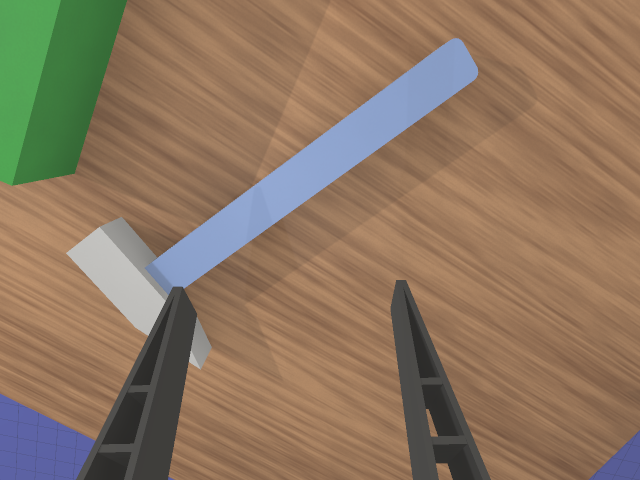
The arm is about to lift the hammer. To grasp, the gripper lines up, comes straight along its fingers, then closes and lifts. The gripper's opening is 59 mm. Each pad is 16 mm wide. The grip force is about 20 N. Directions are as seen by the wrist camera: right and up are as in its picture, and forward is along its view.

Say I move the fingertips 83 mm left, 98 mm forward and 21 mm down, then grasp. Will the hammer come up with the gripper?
Yes.
